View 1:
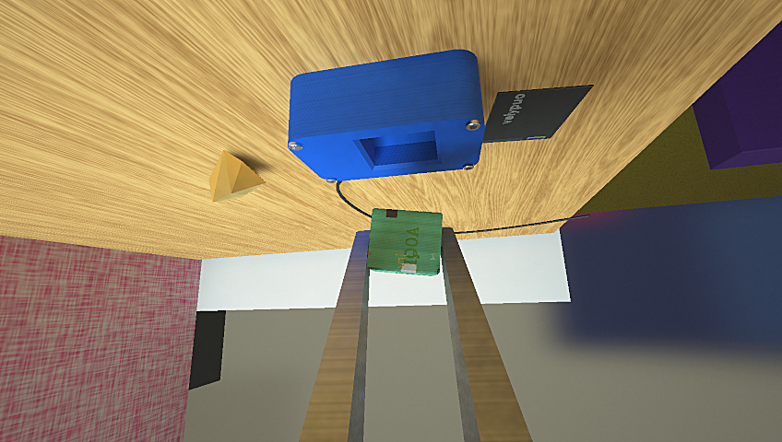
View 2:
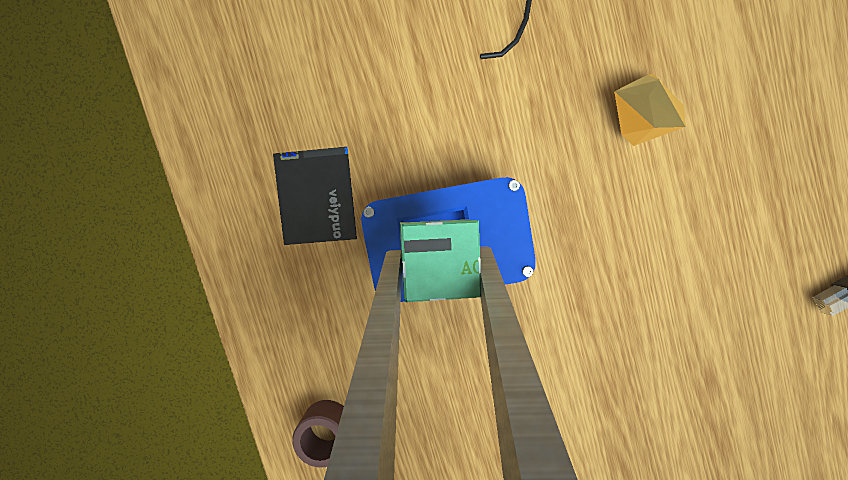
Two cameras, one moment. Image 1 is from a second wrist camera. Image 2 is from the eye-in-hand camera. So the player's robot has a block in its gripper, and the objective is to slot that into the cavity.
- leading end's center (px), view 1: [407, 216]
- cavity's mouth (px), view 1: [401, 153]
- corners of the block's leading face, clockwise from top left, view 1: [374, 208], [440, 212], [435, 224], [379, 220]
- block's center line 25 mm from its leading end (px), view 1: [403, 268]
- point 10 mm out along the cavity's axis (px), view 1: [402, 171]
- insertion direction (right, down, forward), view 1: [-0.03, -0.97, 0.24]
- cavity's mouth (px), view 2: [437, 246]
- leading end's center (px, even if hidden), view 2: [434, 254]
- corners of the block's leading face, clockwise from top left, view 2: [401, 224], [464, 221], [466, 283], [404, 287]
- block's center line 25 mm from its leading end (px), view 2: [441, 261]
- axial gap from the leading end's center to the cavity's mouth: 32.9 mm
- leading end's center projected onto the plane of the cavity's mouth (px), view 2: [434, 245]
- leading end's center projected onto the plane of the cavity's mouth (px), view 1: [404, 153]
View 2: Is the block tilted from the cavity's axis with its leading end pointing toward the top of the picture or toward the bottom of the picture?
down
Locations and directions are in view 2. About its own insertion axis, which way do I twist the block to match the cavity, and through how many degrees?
Counterclockwise, through 8 degrees.
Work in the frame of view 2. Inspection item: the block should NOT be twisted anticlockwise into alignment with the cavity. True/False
False
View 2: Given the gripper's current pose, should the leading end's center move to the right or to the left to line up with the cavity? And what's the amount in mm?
right, 1.6 mm
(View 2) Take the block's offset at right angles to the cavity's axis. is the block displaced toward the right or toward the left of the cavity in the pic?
toward the left
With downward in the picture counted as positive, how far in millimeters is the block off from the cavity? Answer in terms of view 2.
-1.1 mm
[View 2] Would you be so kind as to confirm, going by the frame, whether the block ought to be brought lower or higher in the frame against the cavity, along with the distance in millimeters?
Lower, 1.1 mm
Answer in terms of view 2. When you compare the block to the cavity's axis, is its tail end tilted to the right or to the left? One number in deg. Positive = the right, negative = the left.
7
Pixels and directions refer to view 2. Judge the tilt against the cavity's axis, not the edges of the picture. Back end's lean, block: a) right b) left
a
